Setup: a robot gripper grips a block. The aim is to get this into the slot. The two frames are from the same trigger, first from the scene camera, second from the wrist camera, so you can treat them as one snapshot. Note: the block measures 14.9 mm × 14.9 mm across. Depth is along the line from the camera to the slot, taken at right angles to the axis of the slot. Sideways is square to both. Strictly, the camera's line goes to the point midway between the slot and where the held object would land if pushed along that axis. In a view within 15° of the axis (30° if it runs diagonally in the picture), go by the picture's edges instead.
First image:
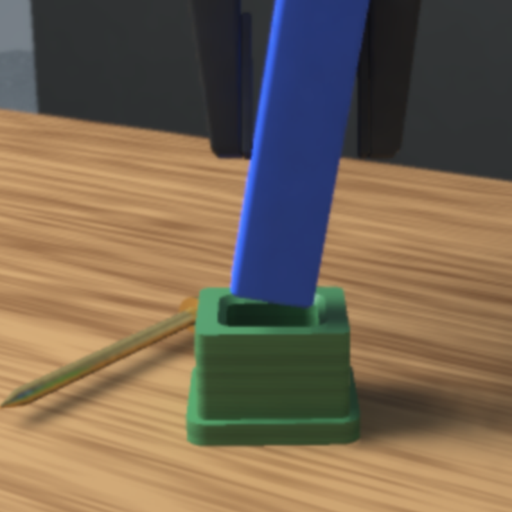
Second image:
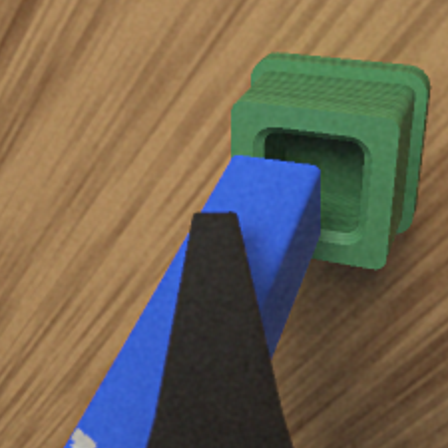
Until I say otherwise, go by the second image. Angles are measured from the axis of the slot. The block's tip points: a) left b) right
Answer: a

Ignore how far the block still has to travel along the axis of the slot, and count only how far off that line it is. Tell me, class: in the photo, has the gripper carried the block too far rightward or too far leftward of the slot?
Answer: It has carried it too far leftward.

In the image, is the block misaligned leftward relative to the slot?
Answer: Yes

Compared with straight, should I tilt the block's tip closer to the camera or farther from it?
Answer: Farther from the camera.
